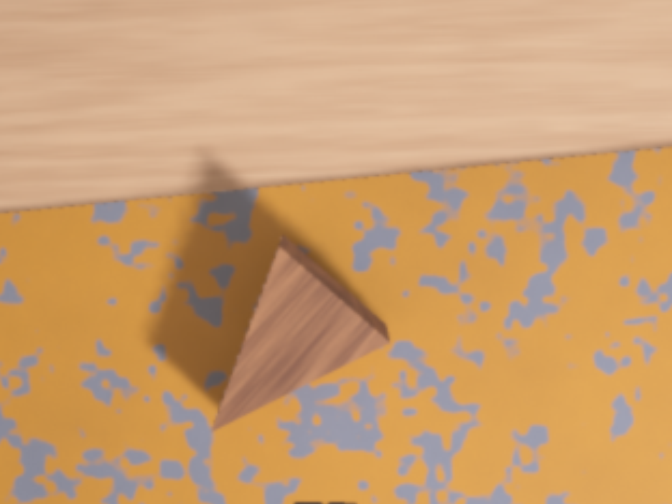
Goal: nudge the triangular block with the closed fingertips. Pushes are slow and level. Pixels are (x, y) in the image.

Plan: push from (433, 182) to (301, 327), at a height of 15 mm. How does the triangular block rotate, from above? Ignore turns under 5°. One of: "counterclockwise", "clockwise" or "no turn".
no turn
